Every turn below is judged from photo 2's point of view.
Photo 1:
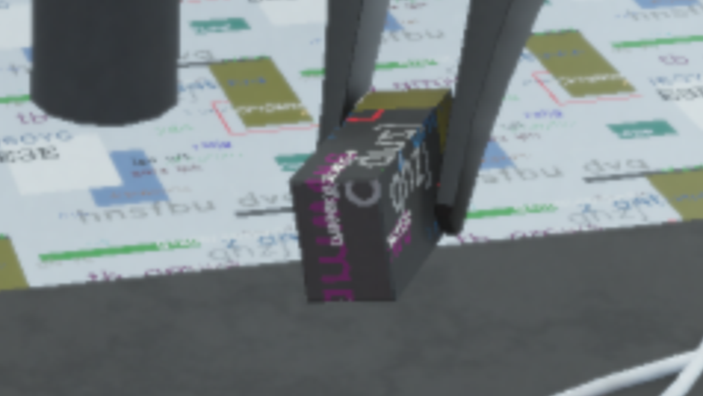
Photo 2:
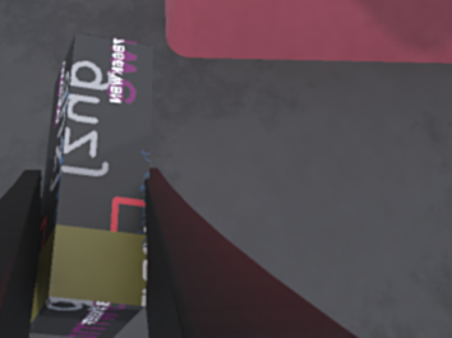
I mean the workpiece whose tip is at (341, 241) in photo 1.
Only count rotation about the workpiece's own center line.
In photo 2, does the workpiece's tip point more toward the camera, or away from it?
away
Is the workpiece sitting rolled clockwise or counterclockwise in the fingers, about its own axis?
clockwise
